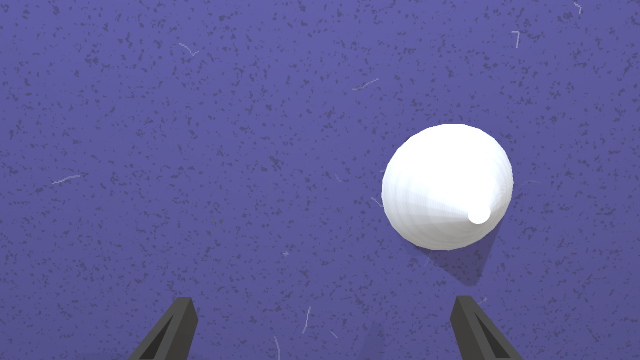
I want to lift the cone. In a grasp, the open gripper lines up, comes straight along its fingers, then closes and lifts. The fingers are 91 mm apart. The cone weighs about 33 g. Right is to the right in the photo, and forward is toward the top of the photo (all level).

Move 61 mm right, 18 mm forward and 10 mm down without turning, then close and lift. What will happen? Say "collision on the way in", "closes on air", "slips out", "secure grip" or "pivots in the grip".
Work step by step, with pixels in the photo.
Open fingertips: (366, 250) and (615, 248)
Their height above the table: 37 mm
Way in: clear.
Between the pads: nothing. They close 7 mm short of it.
Answer: closes on air
